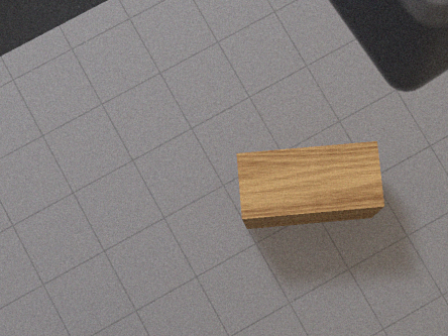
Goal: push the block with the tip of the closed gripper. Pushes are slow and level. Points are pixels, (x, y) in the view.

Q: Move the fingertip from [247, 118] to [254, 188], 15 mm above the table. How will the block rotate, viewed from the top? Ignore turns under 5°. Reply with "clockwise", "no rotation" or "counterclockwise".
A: counterclockwise
